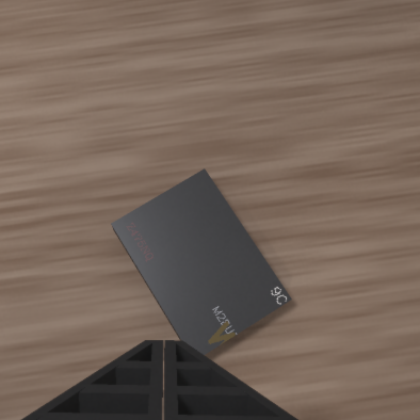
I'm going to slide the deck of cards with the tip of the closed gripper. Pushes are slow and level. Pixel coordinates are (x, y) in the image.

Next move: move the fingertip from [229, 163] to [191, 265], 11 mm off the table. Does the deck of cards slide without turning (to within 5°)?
No.
